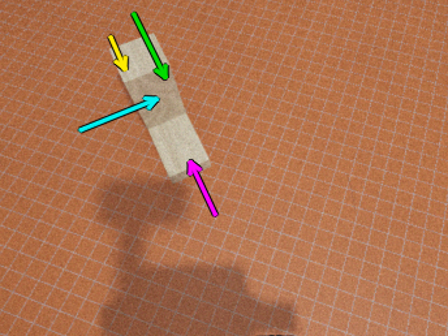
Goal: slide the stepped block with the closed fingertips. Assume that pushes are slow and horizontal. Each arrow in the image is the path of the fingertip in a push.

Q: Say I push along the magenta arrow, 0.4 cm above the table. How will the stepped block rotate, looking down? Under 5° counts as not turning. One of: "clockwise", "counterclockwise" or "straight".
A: straight

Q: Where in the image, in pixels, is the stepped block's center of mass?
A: (158, 100)

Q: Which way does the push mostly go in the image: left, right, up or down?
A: up

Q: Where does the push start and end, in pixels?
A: From (215, 214) to (190, 162)
